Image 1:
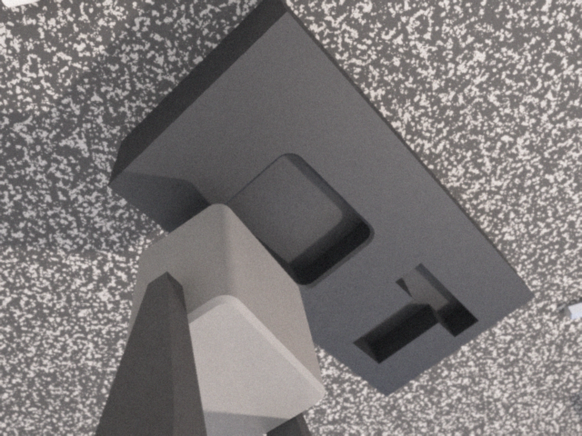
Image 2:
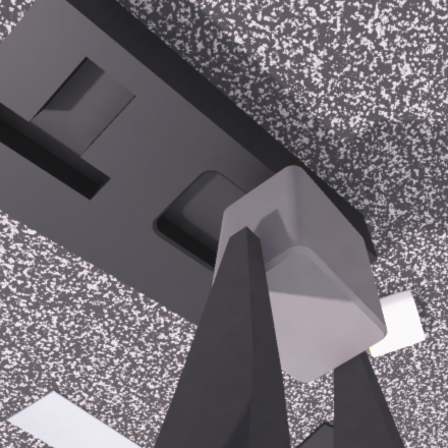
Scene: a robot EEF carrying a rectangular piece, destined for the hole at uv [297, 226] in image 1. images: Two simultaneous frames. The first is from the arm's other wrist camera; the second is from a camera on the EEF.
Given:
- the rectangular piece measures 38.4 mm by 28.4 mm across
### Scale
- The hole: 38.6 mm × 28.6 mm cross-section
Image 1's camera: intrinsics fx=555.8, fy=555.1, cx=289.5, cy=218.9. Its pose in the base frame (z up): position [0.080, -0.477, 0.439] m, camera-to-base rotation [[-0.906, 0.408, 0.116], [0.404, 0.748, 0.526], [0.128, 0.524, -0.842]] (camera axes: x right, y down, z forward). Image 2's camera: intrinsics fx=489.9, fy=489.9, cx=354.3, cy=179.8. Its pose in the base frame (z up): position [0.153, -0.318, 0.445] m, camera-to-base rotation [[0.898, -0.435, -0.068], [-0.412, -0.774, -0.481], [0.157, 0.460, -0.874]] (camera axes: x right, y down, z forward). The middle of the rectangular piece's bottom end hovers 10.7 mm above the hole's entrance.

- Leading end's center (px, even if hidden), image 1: [222, 274]
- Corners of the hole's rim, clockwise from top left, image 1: [213, 218], [290, 150], [376, 235], [304, 291]
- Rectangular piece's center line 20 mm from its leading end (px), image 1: [225, 321]
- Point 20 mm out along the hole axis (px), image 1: [308, 268]
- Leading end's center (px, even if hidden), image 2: [296, 227]
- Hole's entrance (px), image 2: [228, 233]
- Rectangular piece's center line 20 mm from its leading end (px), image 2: [299, 269]
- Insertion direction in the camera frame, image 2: [-0.16, -0.46, 0.87]
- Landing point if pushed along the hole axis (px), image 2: [294, 209]
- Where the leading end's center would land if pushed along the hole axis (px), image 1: [221, 251]
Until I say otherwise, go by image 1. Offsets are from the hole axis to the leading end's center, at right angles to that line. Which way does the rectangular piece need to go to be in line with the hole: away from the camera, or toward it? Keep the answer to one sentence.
It needs to go toward the camera.
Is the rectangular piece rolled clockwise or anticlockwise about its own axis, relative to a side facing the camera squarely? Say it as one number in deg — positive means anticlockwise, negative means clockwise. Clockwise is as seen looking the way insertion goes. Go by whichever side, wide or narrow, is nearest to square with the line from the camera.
34
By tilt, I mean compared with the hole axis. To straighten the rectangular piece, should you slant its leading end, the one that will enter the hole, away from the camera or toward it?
toward
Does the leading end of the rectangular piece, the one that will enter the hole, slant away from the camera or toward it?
away
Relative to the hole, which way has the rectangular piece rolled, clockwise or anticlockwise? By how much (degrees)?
8 degrees clockwise
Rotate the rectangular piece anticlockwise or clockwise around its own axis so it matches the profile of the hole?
Anticlockwise
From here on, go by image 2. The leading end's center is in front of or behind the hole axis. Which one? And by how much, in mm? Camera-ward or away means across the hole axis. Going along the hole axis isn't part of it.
9.1 mm in front
